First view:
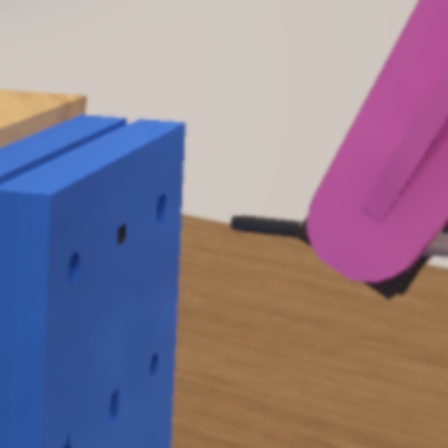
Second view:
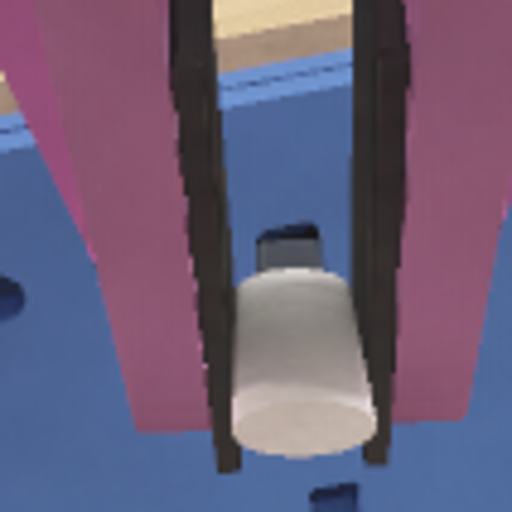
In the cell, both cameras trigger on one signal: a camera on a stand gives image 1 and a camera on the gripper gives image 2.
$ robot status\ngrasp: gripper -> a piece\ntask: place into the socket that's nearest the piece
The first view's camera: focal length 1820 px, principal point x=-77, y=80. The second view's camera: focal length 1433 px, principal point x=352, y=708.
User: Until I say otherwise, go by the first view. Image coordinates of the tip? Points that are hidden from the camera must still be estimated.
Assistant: x=234, y=222
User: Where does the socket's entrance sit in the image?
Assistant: x=121, y=234
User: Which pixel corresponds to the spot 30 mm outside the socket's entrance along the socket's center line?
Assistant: x=359, y=257
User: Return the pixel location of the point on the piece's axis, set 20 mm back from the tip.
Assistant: x=396, y=240
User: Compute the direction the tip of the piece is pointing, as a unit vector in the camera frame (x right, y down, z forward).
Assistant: [-0.91, -0.08, 0.40]
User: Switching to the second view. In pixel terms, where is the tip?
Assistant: x=289, y=252
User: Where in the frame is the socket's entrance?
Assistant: x=289, y=242
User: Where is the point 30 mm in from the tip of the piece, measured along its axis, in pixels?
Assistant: x=303, y=417
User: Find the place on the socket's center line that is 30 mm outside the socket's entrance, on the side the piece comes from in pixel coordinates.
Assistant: x=336, y=368
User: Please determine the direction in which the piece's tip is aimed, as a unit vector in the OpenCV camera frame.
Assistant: [-0.06, -0.54, 0.84]
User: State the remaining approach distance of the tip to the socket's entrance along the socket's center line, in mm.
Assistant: 14.5 mm
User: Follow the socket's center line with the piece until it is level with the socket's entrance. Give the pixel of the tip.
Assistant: x=271, y=203
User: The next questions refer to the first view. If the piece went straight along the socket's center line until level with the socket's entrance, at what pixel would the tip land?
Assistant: x=121, y=211
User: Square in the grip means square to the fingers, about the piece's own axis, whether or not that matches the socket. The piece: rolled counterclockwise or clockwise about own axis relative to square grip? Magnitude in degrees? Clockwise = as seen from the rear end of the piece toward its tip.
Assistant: 0 deg
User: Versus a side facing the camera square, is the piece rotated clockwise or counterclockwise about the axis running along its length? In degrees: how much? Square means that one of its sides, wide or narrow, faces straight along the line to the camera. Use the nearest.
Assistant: Can't tell exactly from this view: somewhere between 23 deg clockwise and 6 deg counterclockwise. I'd look again from closer, or from another side.
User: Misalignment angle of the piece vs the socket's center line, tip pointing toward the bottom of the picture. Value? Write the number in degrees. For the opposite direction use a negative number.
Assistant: -1
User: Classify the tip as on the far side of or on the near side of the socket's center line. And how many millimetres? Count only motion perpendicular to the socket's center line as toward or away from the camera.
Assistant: Near side, 1.3 mm
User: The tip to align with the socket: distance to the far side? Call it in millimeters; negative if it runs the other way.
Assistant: +1.3
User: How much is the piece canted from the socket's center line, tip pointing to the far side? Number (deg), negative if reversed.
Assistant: +4
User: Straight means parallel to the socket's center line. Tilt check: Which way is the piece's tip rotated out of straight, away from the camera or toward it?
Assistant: The tip is rotated 4° away from the camera.
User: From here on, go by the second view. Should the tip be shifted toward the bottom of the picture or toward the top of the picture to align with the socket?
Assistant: Down
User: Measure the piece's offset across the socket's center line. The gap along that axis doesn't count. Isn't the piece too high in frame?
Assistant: Yes
